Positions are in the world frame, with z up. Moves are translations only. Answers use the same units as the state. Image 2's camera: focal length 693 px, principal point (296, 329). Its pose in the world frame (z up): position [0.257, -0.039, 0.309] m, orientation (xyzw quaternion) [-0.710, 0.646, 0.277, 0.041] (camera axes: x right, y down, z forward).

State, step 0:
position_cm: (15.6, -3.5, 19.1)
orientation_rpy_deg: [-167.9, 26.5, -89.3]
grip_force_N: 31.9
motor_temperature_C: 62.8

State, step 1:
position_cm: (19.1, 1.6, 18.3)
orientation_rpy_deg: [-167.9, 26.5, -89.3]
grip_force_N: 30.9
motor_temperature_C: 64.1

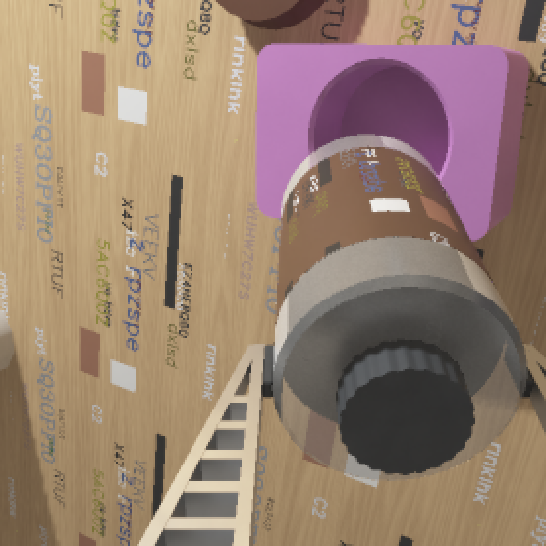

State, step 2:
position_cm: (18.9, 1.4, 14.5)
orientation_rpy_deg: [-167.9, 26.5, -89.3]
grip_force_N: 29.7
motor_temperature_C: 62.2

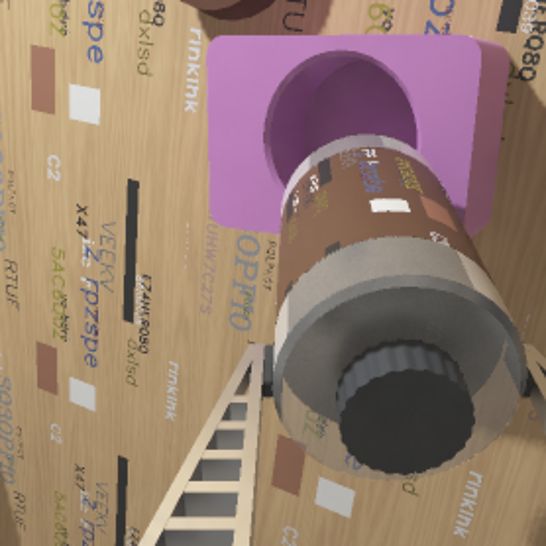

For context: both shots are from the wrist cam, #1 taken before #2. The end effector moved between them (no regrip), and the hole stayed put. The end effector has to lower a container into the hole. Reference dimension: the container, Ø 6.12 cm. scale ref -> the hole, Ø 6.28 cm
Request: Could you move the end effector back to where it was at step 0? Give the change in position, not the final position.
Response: (-3.3, -4.9, 4.6)

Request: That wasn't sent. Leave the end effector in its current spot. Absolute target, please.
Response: (18.9, 1.4, 14.5)
